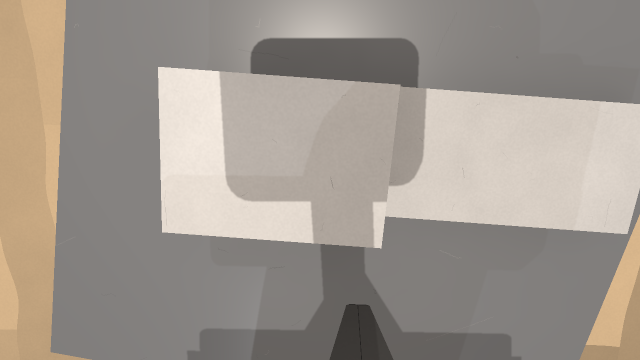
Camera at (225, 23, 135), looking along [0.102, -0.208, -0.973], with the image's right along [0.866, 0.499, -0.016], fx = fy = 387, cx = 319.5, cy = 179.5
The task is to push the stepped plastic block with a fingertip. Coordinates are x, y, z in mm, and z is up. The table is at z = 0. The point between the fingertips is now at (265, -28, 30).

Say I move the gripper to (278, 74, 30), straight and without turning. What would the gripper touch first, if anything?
Nothing

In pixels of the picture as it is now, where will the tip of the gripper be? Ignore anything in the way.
(614, 15)
